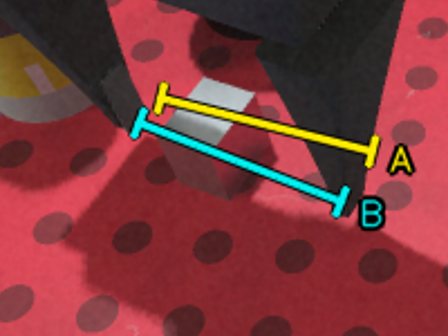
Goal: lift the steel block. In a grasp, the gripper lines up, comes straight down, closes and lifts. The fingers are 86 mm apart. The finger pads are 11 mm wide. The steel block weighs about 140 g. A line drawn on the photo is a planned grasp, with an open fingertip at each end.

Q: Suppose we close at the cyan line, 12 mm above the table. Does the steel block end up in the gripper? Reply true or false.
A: true
